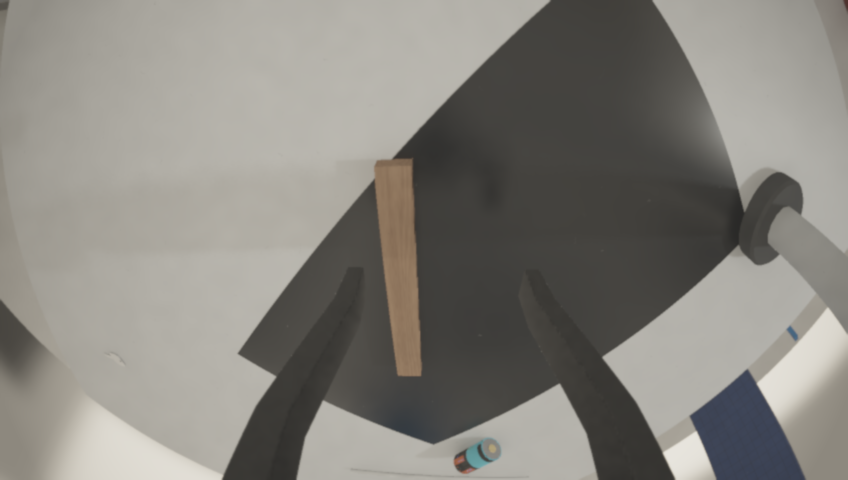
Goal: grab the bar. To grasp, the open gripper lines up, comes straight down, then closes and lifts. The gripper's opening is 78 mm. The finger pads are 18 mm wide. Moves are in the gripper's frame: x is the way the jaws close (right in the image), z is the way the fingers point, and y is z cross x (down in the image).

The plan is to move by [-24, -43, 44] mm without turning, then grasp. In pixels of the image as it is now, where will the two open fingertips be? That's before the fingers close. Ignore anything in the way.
[330, 169] and [472, 170]

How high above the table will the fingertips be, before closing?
6 mm

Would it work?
Yes

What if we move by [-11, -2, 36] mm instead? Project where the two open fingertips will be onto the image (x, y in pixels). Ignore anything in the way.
[356, 239] and [489, 242]

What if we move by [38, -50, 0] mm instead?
[448, 187] and [614, 196]

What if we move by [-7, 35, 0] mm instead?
[359, 329] and [498, 330]

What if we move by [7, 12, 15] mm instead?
[382, 281] and [522, 283]

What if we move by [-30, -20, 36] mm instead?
[320, 211] and [460, 213]

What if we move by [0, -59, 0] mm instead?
[353, 166] and [543, 171]

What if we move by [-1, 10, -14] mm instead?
[361, 316] and [522, 317]
